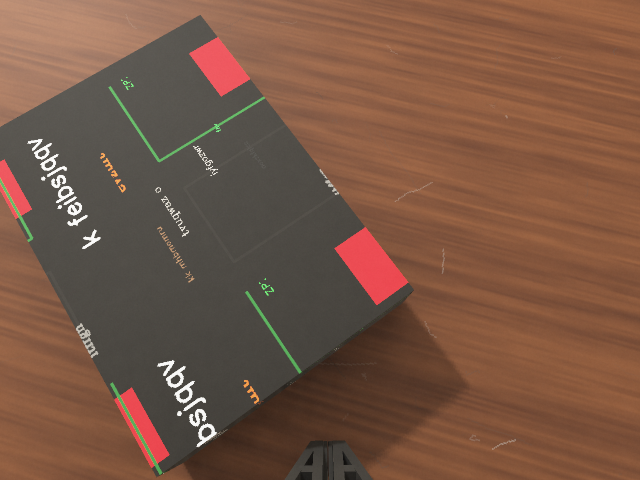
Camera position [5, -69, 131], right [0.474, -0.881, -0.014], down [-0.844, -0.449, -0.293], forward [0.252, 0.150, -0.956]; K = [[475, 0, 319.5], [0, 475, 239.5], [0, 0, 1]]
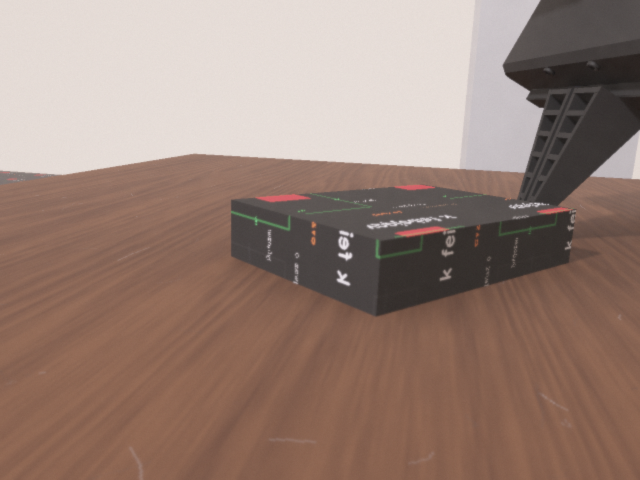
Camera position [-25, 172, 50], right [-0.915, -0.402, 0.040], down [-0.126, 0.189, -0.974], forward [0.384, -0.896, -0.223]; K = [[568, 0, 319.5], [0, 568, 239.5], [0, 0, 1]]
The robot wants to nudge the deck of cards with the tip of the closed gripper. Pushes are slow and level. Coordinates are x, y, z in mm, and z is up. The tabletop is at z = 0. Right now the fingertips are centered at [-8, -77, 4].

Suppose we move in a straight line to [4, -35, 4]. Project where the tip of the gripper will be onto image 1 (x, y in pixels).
[208, 325]

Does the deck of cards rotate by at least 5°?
Yes.
